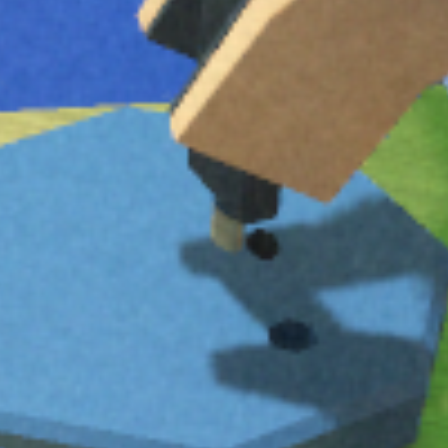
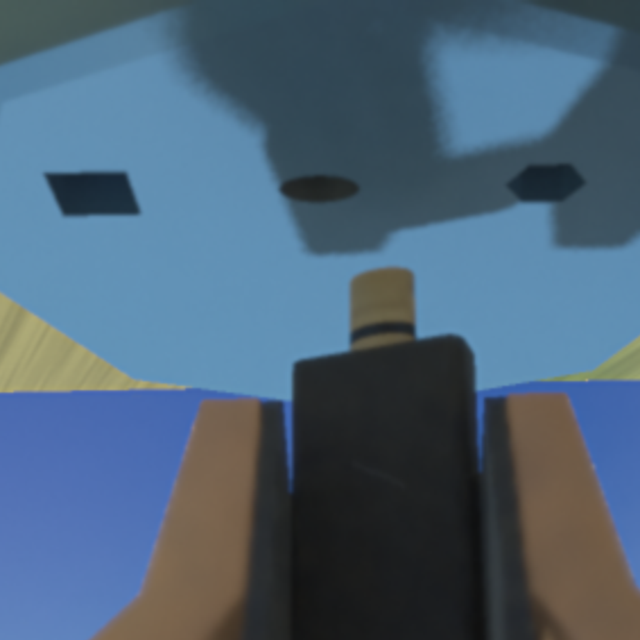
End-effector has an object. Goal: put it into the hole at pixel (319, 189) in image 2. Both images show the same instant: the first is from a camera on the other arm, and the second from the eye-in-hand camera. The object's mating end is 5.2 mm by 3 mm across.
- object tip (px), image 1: (226, 239)
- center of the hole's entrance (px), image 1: (262, 244)
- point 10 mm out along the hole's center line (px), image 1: (268, 172)
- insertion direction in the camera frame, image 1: [-0.03, 0.77, 0.64]
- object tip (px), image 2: (381, 277)
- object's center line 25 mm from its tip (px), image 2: (387, 597)
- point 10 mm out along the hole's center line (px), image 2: (319, 314)
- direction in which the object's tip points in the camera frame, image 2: [-0.01, -0.95, 0.33]
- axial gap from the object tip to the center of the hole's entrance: 4 mm
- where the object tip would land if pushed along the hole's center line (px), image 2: (380, 225)
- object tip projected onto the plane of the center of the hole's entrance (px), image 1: (224, 271)
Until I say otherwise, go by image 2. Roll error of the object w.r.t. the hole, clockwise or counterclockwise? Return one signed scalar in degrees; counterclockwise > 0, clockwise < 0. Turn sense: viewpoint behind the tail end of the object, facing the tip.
19
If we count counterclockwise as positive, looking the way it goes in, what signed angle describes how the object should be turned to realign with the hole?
-19°
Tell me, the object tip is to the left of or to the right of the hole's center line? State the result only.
right
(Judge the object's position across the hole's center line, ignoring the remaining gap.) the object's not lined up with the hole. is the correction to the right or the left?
to the left
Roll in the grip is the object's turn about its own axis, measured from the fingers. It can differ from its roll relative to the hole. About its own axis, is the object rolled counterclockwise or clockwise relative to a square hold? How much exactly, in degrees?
counterclockwise, 19 deg
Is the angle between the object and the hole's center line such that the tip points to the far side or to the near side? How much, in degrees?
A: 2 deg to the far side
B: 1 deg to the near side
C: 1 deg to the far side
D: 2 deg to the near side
A
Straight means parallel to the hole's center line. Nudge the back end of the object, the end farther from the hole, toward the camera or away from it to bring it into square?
Away from it
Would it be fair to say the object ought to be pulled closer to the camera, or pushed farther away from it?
pulled
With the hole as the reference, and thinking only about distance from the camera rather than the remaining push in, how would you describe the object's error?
Further from the camera than the target
